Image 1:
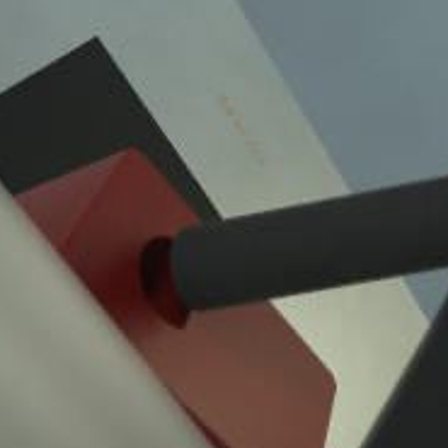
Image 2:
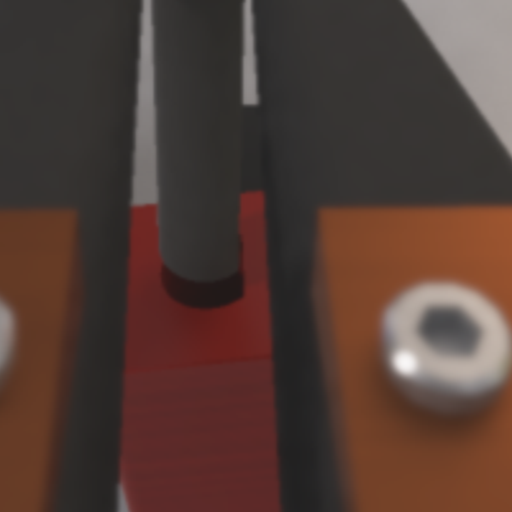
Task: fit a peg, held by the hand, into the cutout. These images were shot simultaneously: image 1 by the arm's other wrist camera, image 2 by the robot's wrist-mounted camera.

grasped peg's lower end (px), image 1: [198, 268]
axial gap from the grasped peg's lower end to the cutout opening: 4 mm
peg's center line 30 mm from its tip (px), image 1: [407, 229]

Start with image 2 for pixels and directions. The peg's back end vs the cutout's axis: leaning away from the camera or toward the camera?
toward

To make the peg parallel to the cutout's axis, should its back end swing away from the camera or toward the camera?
away
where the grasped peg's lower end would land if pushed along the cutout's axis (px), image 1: [175, 277]
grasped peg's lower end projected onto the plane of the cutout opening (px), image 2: [208, 264]

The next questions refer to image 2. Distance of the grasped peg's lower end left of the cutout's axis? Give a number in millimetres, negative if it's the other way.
0

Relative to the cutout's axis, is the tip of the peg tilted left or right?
left
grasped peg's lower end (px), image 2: [204, 244]
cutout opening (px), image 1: [175, 282]

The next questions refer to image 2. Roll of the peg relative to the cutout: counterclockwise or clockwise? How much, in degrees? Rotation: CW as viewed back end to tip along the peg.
counterclockwise, 11°

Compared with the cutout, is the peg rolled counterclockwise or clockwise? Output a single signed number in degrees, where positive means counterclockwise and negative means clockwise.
11
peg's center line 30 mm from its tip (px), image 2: [204, 66]
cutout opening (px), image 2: [211, 268]
